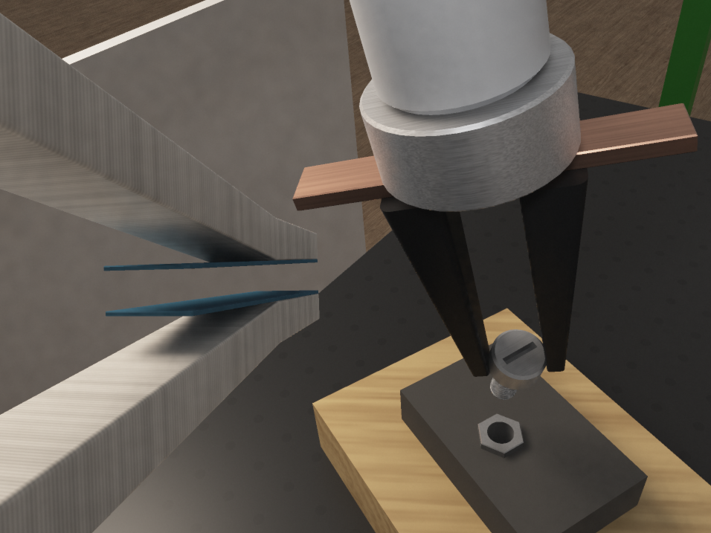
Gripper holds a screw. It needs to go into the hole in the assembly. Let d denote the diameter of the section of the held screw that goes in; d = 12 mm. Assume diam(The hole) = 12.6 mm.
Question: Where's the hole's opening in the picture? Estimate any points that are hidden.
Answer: (500, 432)

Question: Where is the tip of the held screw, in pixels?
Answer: (502, 388)

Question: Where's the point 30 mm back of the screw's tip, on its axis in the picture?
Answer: (516, 360)

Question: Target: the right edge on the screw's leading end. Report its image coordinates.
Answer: (515, 390)

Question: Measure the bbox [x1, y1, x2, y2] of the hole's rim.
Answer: [487, 421, 514, 443]

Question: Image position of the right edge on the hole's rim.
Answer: (514, 434)

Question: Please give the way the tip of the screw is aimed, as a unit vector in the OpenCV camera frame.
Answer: [0.00, 0.53, 0.85]

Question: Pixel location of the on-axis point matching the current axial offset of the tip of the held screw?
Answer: (504, 399)

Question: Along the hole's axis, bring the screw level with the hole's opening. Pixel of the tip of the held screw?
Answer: (499, 421)

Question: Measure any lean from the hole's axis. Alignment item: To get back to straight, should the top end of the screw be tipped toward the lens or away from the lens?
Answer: The top end should be tipped 16° away from the lens.

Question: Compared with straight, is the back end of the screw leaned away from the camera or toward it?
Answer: Toward the camera

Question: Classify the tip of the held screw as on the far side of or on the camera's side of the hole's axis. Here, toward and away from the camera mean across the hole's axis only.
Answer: Far side

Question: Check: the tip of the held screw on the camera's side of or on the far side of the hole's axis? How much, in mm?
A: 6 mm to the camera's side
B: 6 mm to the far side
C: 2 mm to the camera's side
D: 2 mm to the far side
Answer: B

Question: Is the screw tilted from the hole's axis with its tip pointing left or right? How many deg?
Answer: Left, 8°

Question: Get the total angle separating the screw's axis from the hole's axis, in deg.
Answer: 18°
